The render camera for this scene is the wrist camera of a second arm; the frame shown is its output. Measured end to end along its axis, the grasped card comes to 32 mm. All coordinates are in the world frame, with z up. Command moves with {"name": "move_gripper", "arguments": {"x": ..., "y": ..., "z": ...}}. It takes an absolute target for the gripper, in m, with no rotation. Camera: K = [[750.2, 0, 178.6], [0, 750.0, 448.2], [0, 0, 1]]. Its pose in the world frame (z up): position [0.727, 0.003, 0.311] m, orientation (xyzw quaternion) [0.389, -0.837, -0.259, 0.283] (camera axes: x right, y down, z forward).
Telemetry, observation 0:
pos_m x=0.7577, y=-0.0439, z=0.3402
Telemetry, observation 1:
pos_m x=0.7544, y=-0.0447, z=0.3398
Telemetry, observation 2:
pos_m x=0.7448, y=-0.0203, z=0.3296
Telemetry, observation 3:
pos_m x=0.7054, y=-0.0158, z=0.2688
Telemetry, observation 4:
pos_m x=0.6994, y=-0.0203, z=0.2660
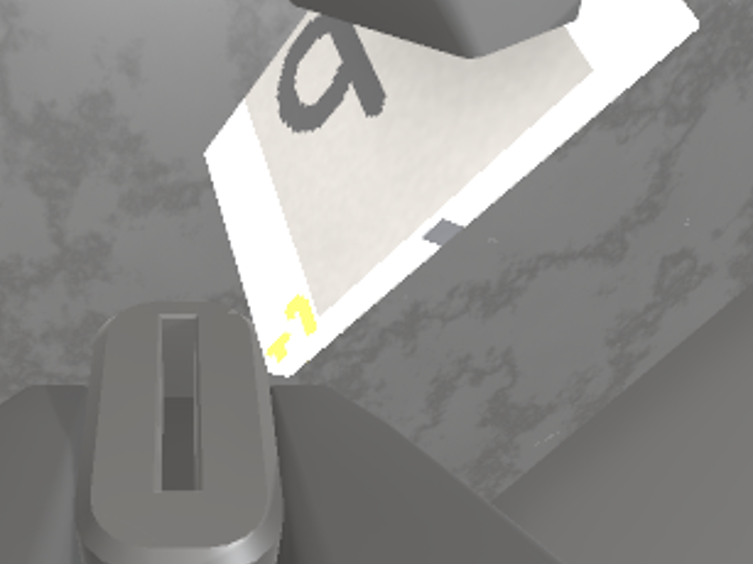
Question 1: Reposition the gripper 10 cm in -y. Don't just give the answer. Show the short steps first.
Now at x=0.6994, y=-0.0203, z=0.2660
Move by x=0.0000, y=-0.1000, z=0.0000
x: 0.6994 + 0.0000 = 0.6994
y: -0.0203 - 0.1000 = -0.1203
z: 0.2660 + 0.0000 = 0.2660
=> {"name": "move_gripper", "arguments": {"x": 0.6994, "y": -0.1203, "z": 0.2660}}

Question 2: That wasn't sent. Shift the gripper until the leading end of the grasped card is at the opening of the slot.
{"name": "move_gripper", "arguments": {"x": 0.6881, "y": -0.0072, "z": 0.2620}}
